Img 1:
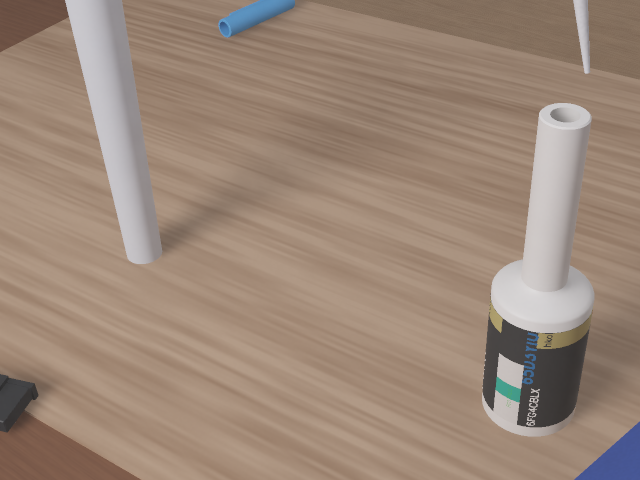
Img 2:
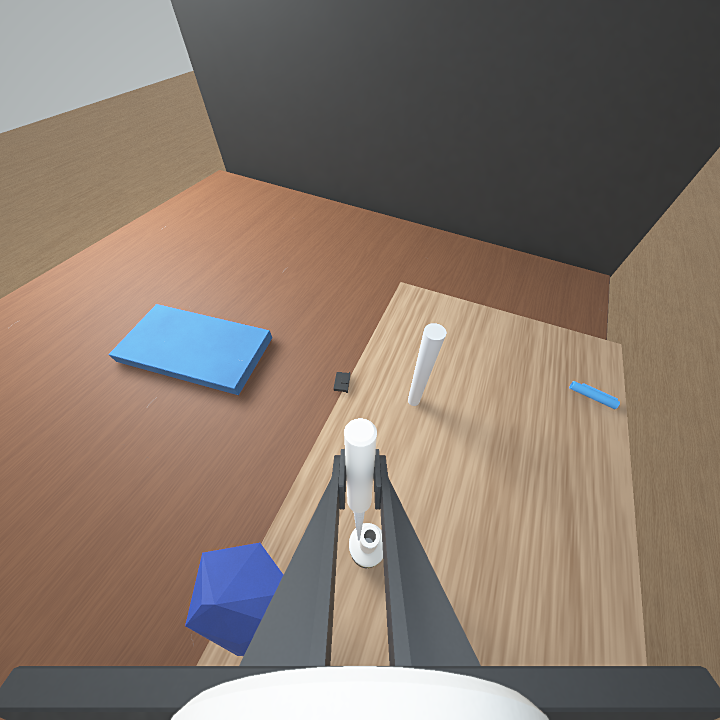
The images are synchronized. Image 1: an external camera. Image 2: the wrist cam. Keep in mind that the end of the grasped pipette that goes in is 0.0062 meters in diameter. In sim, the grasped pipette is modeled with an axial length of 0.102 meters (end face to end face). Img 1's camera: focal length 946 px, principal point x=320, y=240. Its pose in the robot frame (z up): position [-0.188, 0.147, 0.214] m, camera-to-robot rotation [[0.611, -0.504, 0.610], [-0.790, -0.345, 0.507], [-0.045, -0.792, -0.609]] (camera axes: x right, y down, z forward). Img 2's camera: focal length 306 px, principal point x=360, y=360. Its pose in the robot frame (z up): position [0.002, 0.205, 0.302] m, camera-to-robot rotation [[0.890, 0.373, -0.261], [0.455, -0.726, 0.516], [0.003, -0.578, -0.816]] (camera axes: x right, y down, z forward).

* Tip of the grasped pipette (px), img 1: x=587, y=72
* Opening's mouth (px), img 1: x=565, y=114
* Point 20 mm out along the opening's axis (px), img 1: x=575, y=36
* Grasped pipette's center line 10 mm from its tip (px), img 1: x=583, y=30
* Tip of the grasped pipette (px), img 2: x=358, y=539
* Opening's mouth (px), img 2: x=370, y=536
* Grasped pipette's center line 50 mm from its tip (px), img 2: x=359, y=500
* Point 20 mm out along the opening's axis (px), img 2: x=371, y=531
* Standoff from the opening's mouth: 14.8 mm
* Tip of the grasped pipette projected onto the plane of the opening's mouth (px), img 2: x=358, y=542
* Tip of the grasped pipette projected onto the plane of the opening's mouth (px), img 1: x=579, y=129

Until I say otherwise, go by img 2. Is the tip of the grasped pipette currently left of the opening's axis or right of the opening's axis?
Left

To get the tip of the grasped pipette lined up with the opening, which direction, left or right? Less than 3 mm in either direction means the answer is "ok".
Right

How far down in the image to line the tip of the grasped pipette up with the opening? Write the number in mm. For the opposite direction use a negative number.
-3.0

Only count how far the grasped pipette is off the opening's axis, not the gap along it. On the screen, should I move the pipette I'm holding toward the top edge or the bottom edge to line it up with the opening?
top

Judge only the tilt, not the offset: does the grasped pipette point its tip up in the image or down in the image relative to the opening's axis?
Down

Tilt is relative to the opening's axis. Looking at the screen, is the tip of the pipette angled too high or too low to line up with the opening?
Too low

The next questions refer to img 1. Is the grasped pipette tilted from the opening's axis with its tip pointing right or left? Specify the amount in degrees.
Right, 11.7°

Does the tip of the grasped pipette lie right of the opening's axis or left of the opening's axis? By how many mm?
Right, 3.6 mm

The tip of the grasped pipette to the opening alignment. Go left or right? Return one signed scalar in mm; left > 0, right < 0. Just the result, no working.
3.6
